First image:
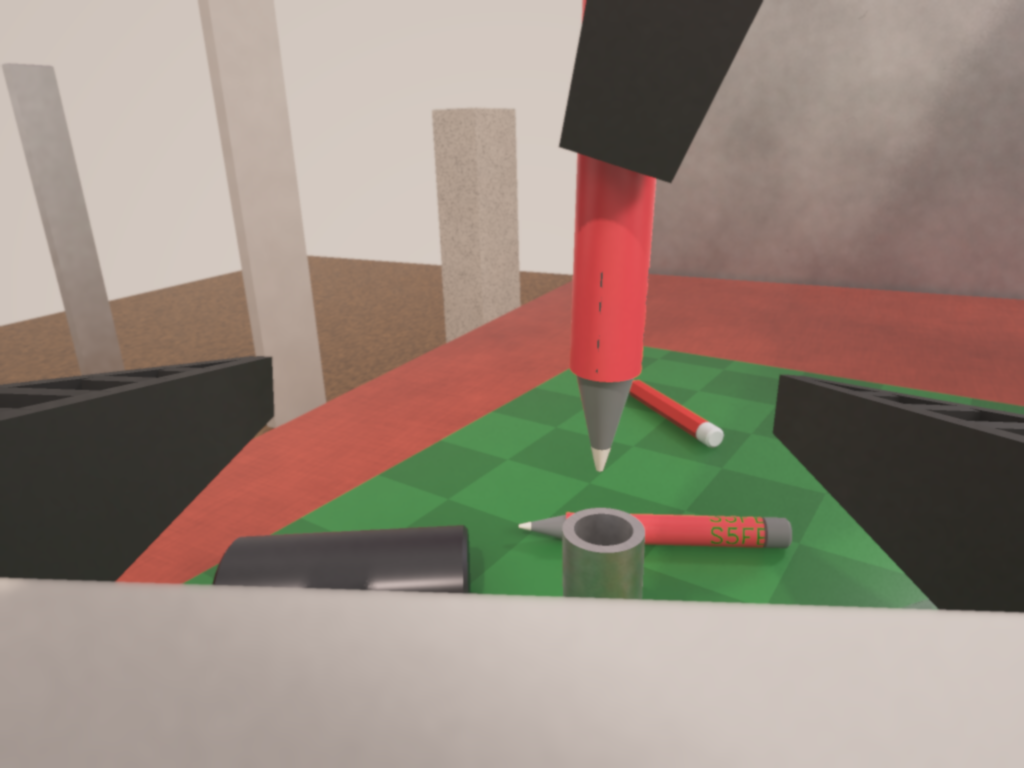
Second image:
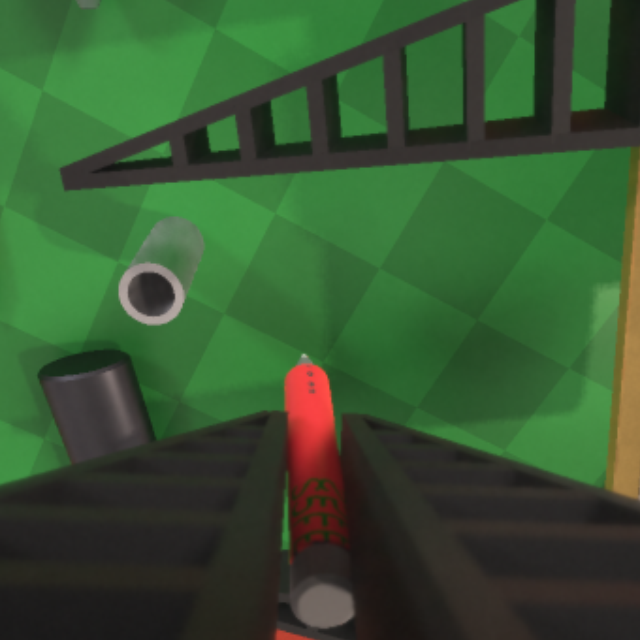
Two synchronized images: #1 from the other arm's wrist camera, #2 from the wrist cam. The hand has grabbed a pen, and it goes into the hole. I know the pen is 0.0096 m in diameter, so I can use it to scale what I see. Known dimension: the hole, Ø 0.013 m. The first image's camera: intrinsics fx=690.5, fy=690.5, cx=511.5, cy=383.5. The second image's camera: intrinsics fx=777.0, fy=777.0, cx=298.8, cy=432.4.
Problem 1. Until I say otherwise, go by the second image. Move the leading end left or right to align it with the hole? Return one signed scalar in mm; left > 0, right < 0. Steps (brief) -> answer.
Leading end at (304, 355), hole at (151, 294)
Gap along the axis ≈ 36.5 mm
Pushed straight in, it lands at (305, 299)
Its miss has a component of 150.5 px right
Scale that way ≈ 3.66 px/mm
Offset = 150.5 / 3.66 = 41.1 mm
So: 41.1

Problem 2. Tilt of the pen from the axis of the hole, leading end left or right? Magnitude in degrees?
left, 2°

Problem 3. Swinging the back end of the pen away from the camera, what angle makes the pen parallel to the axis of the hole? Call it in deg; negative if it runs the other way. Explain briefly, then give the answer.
If it were straight, the pen would be seen about 25° from end-on
It's seen about 23° from end-on
Its back end leans 25 - 23 = 2° closer to the camera, so its leading end points farther from the camera
So: 2
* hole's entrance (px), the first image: (603, 529)
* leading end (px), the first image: (599, 469)
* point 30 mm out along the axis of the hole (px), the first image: (606, 402)
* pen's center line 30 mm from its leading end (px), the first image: (611, 264)
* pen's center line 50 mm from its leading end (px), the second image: (313, 465)
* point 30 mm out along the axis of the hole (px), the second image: (128, 338)
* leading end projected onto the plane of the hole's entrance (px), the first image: (595, 670)
